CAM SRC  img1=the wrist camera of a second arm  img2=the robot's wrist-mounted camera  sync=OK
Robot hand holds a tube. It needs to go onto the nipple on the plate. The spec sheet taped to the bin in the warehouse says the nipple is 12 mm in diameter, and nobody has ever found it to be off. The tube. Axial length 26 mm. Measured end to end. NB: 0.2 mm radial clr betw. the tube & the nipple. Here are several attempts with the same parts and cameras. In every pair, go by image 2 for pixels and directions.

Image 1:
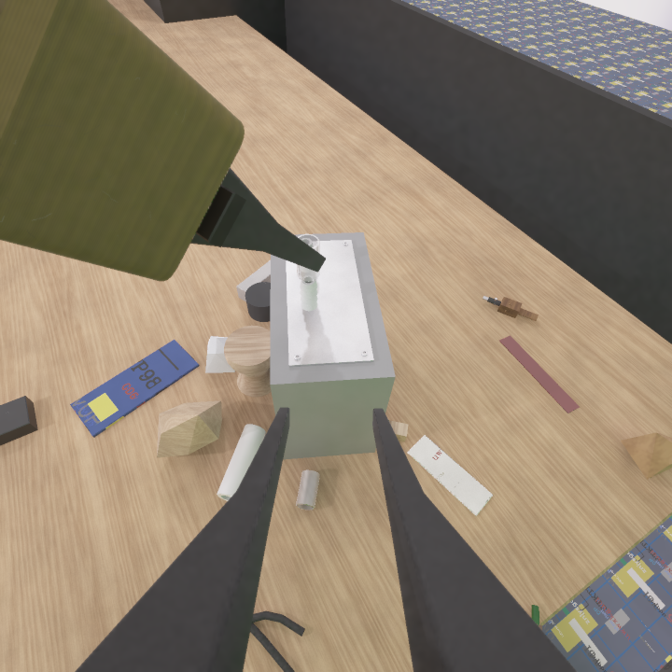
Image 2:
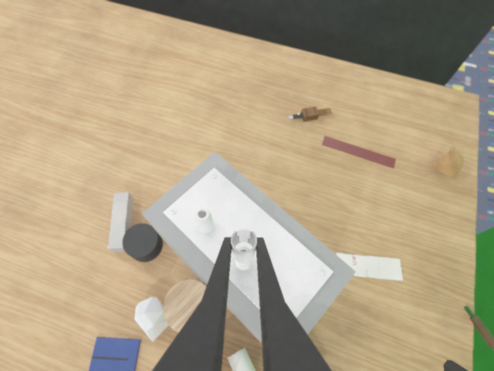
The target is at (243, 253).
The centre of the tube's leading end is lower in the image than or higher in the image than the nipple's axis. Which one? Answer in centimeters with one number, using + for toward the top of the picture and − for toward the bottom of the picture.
0.00
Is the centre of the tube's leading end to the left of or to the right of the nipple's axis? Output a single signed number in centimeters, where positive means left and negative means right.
0.00
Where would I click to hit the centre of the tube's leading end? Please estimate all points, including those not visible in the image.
(243, 251)

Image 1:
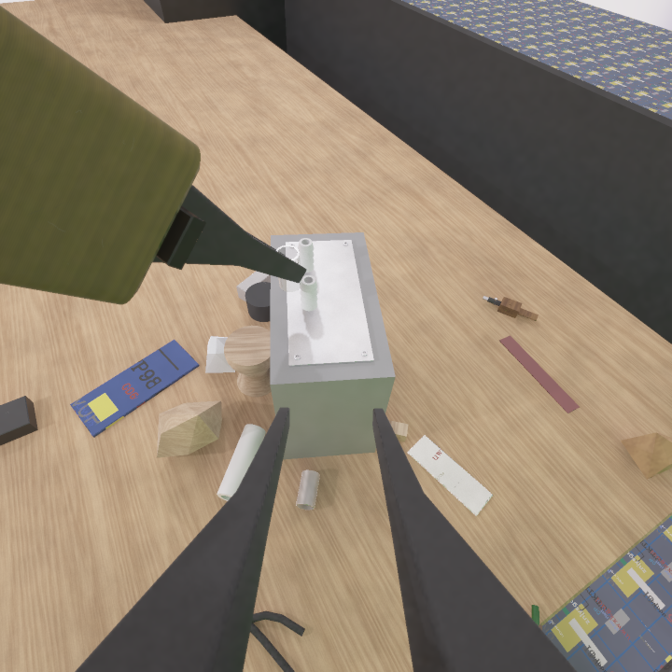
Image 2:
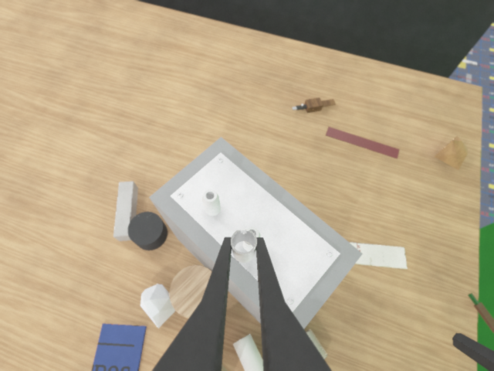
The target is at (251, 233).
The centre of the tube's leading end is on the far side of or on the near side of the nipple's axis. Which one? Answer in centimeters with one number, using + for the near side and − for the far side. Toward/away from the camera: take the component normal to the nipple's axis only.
+1.16
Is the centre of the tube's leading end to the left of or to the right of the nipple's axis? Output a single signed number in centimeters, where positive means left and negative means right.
+0.45
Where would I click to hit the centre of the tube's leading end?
(243, 250)

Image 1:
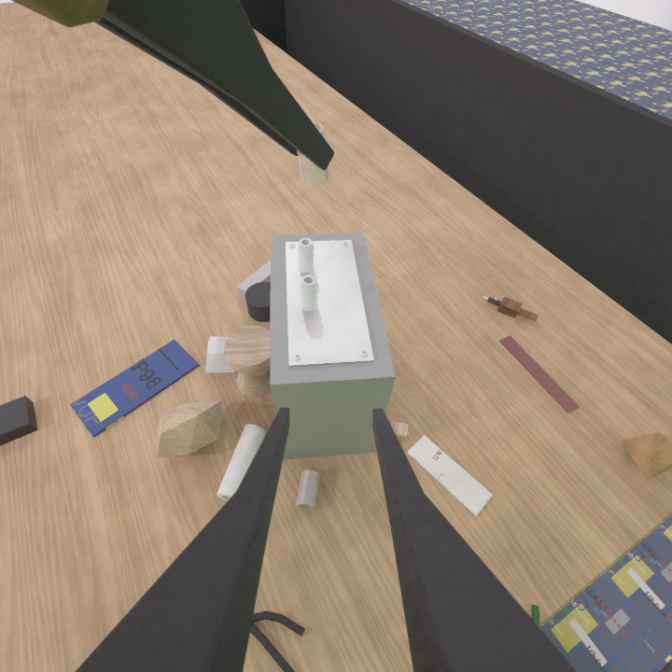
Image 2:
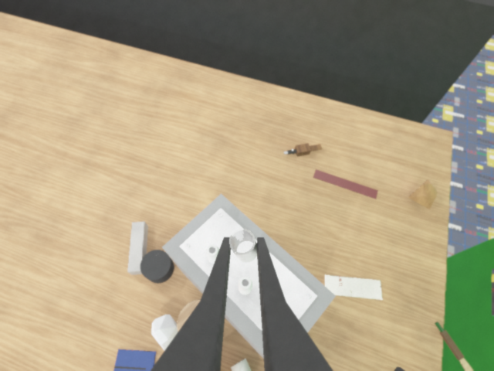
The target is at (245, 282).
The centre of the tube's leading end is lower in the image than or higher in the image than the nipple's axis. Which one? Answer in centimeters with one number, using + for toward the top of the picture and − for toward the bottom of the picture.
+0.73
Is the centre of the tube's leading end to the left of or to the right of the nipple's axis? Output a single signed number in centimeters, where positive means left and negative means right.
-0.02
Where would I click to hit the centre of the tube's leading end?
(246, 250)

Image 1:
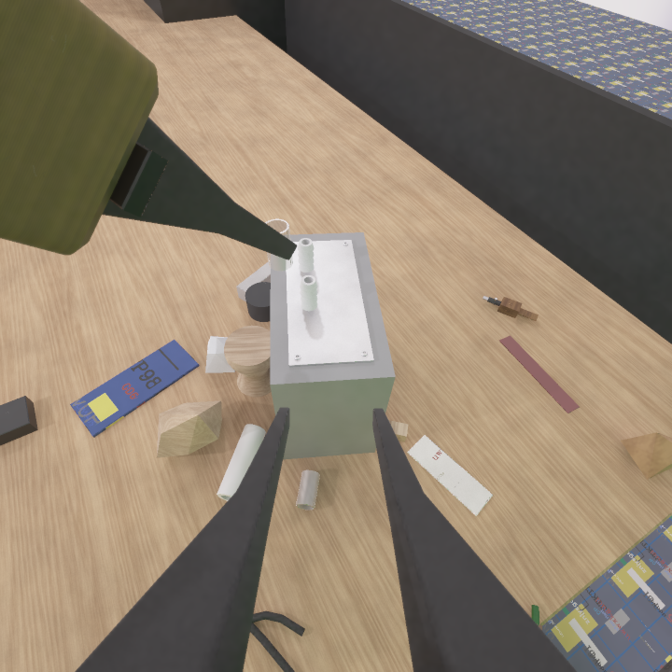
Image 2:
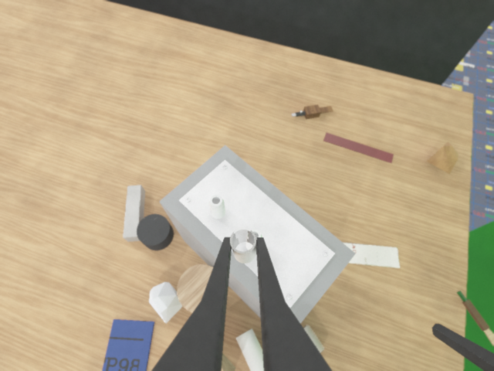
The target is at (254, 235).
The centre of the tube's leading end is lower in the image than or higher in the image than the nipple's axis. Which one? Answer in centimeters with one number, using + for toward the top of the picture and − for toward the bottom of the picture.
-1.66
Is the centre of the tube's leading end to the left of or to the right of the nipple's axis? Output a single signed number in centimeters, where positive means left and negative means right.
+0.67
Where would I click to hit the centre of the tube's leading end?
(245, 251)
